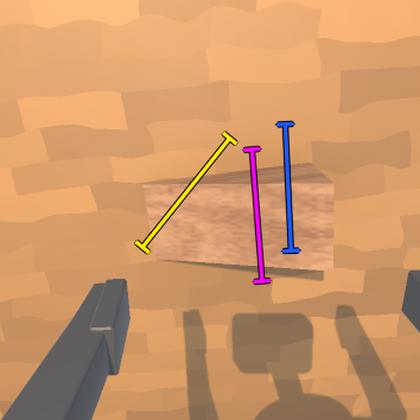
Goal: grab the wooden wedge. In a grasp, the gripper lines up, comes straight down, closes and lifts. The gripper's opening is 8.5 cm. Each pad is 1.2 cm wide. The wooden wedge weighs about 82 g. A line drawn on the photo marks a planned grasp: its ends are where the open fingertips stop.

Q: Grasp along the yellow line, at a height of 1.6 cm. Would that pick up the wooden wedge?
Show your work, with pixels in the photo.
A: Open fingertips: [142, 247] and [229, 138]
Way in: clear.
The fingers overlap it by 0.3 cm from their tips.
They meet a corner or a slope.
That's too steep for friction to hold.
Answer: No
